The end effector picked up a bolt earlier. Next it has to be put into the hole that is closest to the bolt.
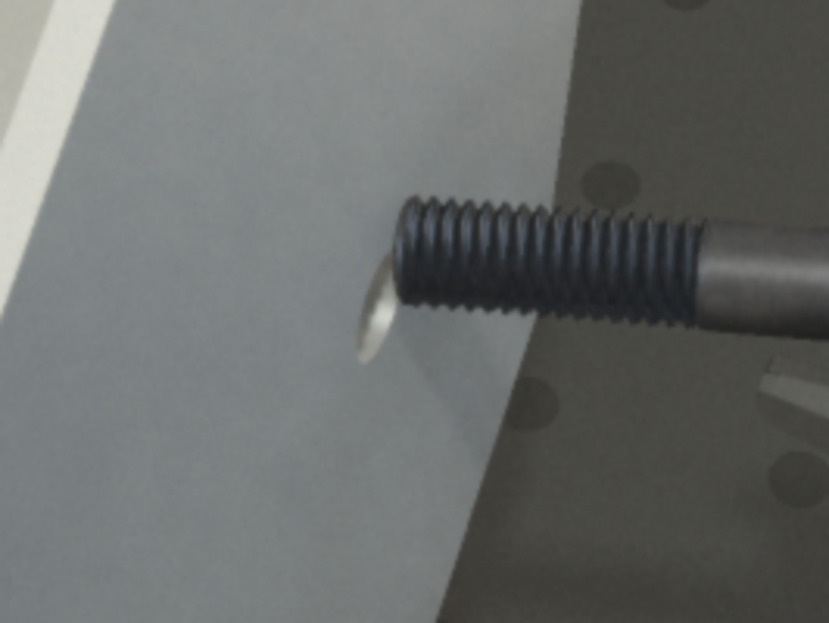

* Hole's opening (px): (379, 306)
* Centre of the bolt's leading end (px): (406, 250)
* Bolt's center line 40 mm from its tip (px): (787, 280)
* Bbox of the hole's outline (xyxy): [356, 248, 402, 363]
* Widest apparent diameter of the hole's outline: 120 px
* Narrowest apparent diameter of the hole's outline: 31 px
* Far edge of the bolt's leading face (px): (419, 255)
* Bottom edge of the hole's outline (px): (362, 364)
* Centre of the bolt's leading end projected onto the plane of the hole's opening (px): (395, 247)
